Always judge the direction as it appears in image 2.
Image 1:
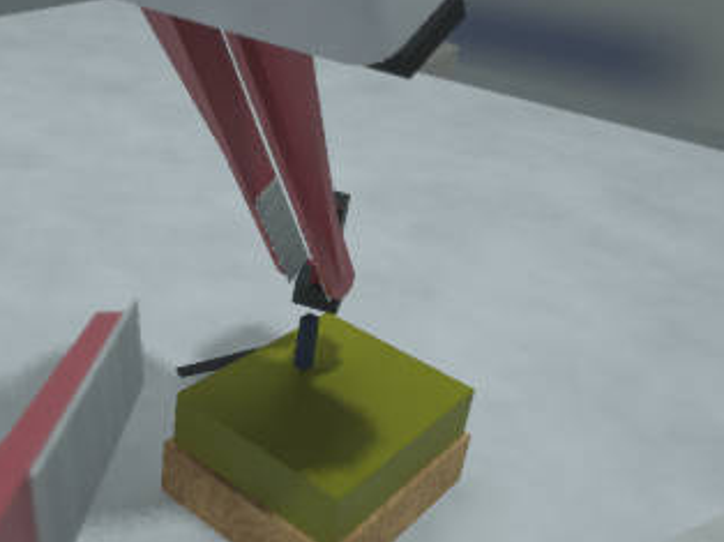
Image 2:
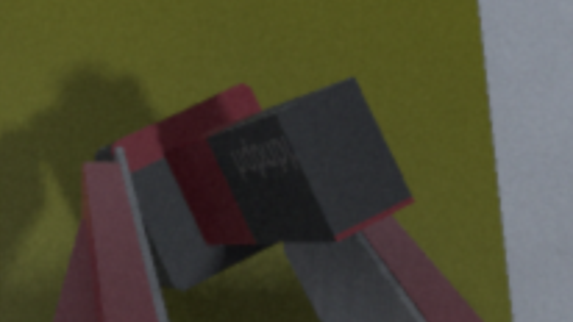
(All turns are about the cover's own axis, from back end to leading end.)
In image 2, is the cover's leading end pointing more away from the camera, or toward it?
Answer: away

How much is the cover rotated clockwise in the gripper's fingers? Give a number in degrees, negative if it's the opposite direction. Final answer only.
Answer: -24.7
